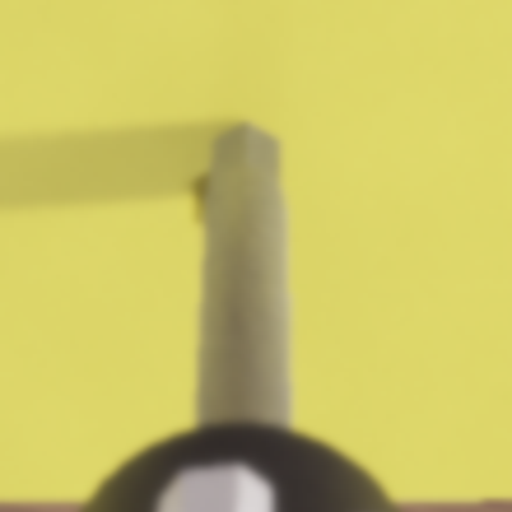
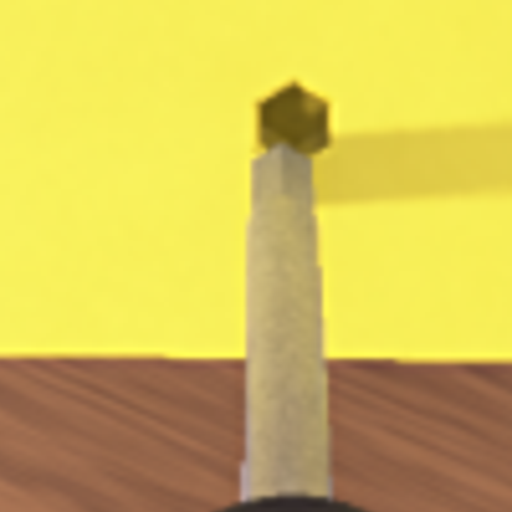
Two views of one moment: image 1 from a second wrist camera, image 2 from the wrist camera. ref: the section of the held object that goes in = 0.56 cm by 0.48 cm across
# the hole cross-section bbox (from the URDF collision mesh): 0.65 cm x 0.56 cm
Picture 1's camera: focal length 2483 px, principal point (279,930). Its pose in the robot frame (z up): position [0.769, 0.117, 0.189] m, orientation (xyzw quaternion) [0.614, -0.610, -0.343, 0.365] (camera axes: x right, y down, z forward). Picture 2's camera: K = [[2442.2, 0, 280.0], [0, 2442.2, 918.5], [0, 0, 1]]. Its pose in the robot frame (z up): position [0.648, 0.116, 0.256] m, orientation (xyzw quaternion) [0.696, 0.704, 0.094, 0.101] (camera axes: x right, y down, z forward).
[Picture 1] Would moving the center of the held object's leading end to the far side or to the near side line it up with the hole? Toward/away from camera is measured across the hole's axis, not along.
far side

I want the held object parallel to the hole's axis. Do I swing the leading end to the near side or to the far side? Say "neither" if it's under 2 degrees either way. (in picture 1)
near side

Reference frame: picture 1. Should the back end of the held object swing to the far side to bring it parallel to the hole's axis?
yes

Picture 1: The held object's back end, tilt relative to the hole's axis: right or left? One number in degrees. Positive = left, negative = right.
1
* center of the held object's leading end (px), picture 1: (246,158)
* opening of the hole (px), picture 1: (231,204)
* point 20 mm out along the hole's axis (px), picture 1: (236,349)
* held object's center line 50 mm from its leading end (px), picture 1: (242,465)
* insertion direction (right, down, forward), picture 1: [-0.03, -0.69, 0.72]
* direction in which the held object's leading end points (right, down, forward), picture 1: [-0.01, -0.58, 0.81]
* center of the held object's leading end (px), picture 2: (281,176)
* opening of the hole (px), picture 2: (294,126)
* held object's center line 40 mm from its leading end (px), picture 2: (286,425)
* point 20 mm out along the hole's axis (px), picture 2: (292,199)
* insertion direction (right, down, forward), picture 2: [0.01, -0.54, 0.84]
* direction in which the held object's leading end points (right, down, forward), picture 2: [-0.01, -0.65, 0.76]
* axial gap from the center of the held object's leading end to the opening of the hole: 0 mm
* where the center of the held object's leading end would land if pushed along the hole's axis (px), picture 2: (281,174)
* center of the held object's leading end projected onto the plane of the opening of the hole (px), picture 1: (246,154)
